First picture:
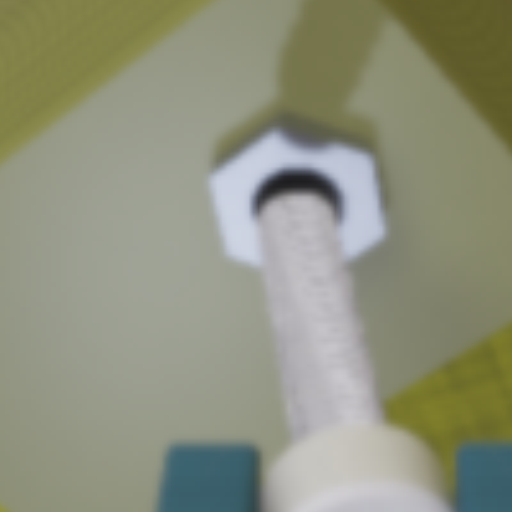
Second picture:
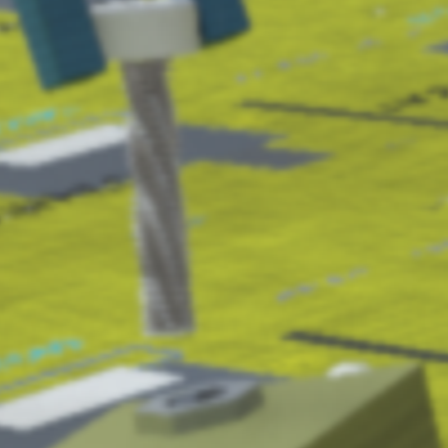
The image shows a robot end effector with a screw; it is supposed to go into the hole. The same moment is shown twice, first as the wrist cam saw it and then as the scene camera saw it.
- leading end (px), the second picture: (170, 333)

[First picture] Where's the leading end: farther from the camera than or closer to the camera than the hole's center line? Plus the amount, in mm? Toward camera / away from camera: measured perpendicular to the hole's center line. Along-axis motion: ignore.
closer, 3.7 mm
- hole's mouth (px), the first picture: (298, 207)
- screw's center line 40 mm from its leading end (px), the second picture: (144, 48)
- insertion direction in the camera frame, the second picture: [0.21, 0.96, 0.19]
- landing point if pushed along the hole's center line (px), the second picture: (184, 395)
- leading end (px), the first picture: (296, 226)
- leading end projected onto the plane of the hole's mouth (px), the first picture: (298, 175)
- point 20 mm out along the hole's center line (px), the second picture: (165, 258)
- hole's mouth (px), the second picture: (196, 397)
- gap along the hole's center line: 9.1 mm

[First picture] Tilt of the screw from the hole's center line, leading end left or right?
left

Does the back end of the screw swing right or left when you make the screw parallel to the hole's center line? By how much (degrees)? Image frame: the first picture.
left, 8 degrees
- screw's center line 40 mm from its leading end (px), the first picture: (355, 507)

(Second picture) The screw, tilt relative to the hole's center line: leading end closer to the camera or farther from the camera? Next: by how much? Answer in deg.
closer, 3 degrees

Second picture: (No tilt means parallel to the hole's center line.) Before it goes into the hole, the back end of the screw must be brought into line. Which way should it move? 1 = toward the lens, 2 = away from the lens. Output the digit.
1
